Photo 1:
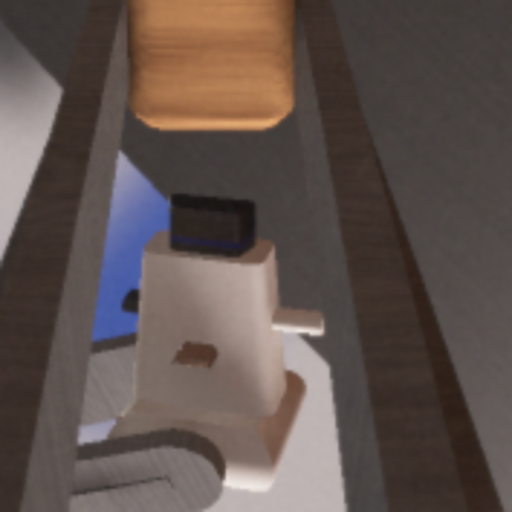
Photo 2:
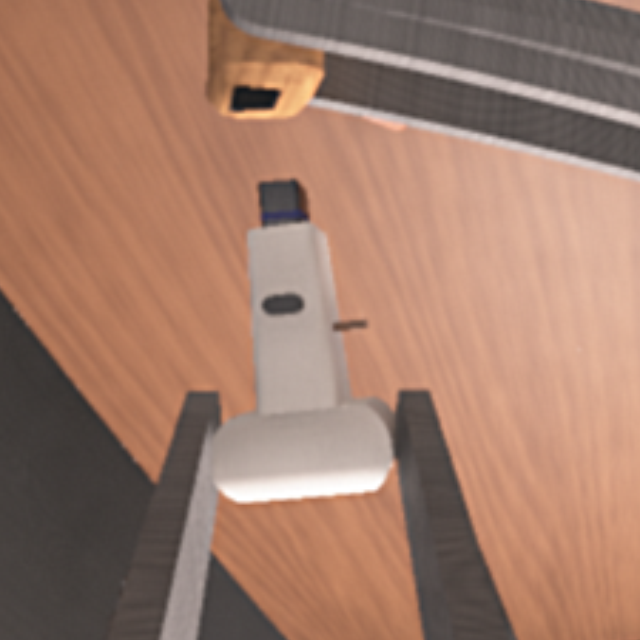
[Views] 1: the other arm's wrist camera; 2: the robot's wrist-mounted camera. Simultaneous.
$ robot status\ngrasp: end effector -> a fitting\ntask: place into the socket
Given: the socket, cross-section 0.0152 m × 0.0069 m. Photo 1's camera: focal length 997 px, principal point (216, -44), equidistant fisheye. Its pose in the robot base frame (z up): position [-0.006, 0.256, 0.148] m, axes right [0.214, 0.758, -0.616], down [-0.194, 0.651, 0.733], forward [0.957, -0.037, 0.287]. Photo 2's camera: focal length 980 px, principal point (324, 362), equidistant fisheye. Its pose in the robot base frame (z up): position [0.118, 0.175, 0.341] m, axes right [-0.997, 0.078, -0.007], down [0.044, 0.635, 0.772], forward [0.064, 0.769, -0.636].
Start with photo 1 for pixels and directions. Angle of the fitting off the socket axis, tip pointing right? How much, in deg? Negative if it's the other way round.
0
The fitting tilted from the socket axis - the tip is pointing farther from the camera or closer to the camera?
Farther
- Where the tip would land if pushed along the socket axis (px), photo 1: (208, 120)
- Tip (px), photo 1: (208, 203)
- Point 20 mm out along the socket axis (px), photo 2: (254, 221)
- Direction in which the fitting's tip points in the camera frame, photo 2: [-0.11, -0.99, -0.01]
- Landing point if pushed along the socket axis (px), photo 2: (283, 100)
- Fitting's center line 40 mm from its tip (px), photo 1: (210, 413)
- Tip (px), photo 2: (283, 186)
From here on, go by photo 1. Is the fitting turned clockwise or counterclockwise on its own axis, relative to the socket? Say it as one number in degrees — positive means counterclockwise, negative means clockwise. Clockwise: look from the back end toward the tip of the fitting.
16
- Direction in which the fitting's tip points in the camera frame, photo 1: [0.00, -0.99, -0.13]
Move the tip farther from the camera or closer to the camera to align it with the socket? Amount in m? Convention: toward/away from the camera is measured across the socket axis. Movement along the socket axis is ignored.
Farther, 0.0046 m
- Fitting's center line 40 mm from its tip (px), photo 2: (310, 437)
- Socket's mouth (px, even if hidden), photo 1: (207, 109)
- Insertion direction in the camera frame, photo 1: [0.00, -0.97, -0.23]
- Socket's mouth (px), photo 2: (254, 99)
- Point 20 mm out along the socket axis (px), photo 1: (207, 221)
